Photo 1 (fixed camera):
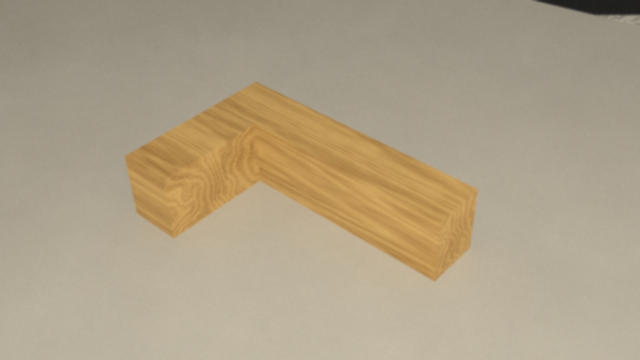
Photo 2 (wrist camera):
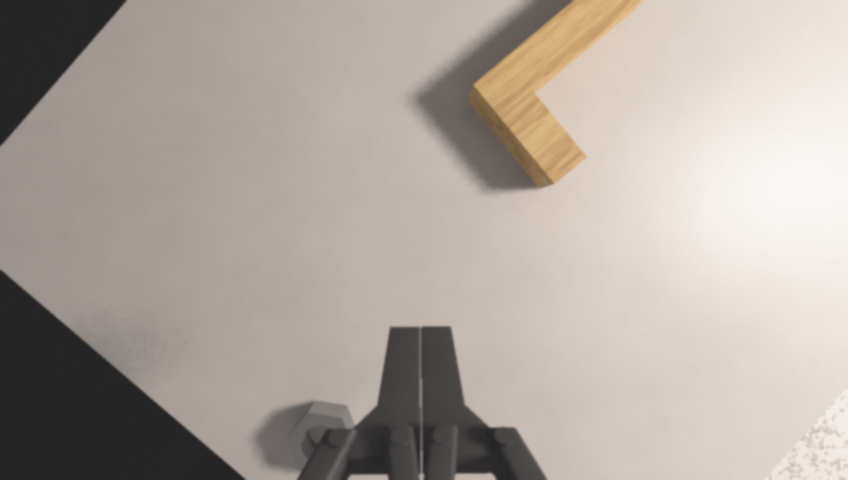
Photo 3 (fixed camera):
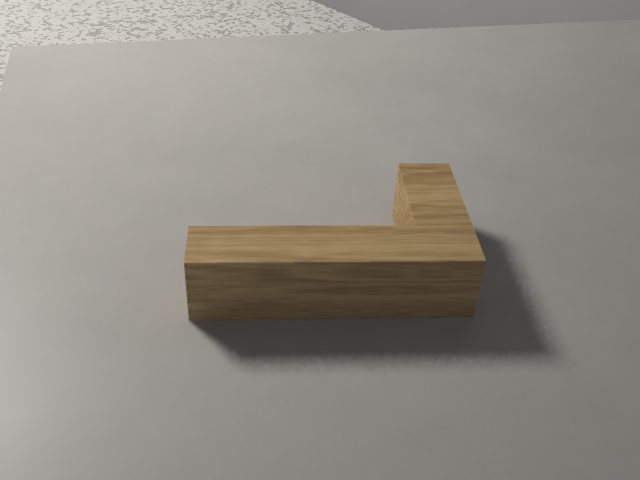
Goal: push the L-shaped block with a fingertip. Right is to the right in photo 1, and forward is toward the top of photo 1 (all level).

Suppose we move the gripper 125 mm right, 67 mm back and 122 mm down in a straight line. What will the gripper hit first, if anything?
The L-shaped block
